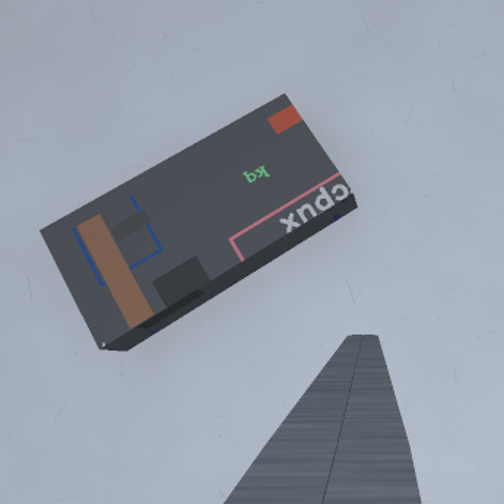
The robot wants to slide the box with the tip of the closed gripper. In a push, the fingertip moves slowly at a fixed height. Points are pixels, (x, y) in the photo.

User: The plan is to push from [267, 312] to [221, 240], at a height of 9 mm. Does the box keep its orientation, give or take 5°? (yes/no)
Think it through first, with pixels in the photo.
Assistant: In the photo, it goes mostly up.
The center of mass is at [208, 218].
The push's line passes through the center of mass.
Pushing up, through the center of mass, slides it with almost no turn.
Answer: yes
